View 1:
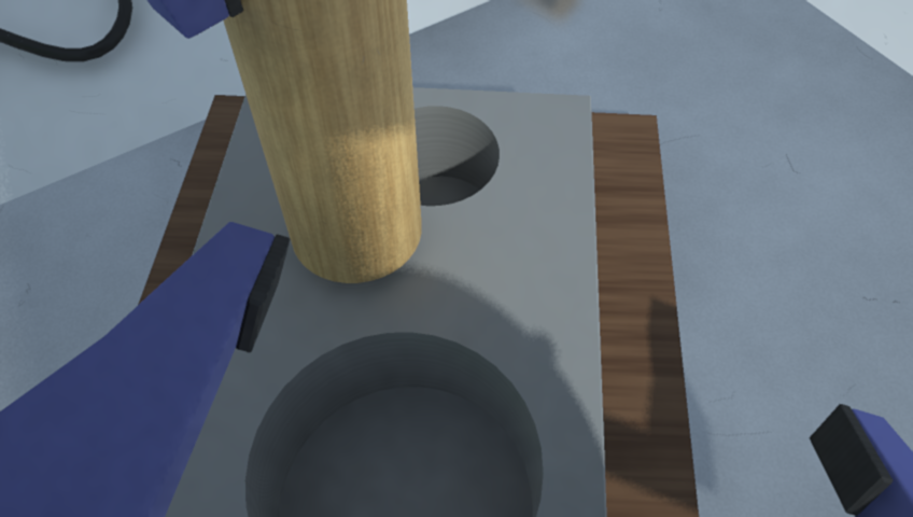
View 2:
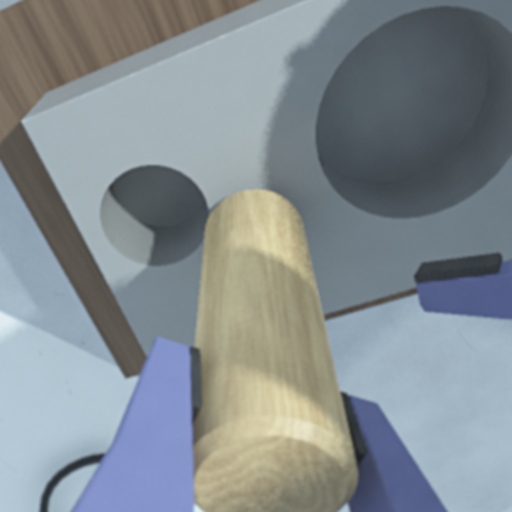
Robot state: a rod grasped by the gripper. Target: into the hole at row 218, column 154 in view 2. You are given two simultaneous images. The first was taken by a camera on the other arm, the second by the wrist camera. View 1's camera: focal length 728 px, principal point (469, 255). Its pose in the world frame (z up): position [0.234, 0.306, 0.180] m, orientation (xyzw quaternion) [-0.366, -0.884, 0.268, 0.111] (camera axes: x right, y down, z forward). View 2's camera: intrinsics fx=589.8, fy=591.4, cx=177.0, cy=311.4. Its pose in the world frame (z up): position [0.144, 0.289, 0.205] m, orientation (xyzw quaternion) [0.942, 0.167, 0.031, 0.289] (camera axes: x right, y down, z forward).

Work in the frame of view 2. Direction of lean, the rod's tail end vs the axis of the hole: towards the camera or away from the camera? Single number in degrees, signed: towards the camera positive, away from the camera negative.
-0.2

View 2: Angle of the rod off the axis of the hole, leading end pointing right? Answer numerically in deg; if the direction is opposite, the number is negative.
2.4

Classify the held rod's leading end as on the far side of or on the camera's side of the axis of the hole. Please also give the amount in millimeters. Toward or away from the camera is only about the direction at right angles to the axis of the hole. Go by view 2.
4.7 mm to the far side

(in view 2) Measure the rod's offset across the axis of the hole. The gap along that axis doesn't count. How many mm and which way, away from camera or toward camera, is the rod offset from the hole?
4.7 mm away from the camera.
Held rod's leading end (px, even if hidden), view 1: (357, 234)
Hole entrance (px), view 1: (433, 153)
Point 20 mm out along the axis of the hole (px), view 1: (429, 92)
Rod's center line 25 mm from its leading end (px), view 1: (343, 156)
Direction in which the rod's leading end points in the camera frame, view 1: [-0.01, 0.59, 0.81]
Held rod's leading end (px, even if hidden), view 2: (253, 232)
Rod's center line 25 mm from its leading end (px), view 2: (256, 276)
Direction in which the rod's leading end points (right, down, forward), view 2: [0.08, -0.56, 0.83]
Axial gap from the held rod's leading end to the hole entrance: 0.7 mm
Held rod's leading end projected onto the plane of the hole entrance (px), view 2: (253, 231)
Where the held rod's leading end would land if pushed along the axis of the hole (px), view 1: (358, 236)
